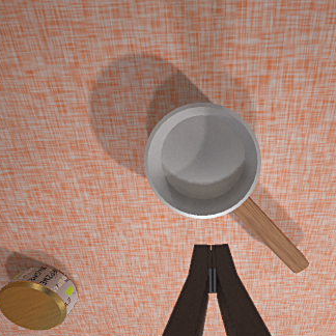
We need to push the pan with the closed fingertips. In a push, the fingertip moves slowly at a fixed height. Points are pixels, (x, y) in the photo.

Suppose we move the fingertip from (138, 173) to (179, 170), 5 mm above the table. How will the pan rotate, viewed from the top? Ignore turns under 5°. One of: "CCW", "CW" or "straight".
straight

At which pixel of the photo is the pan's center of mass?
(211, 170)

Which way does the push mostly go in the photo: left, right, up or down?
right
